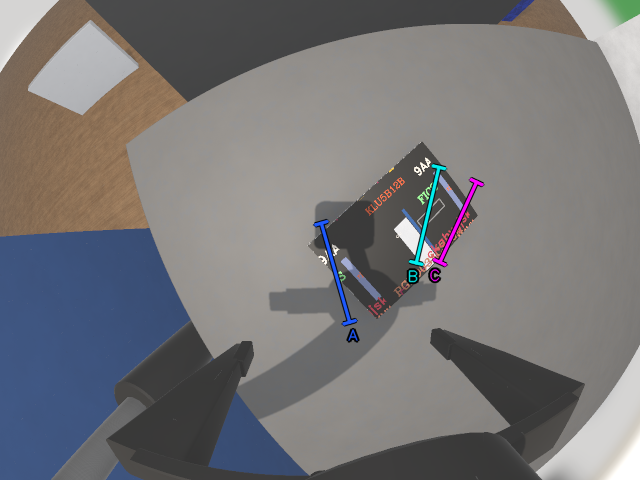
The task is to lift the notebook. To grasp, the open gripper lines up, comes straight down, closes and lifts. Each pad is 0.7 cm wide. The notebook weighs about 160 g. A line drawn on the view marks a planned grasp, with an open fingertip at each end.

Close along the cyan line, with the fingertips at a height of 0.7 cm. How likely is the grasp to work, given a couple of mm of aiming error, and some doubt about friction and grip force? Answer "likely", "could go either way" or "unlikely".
unlikely
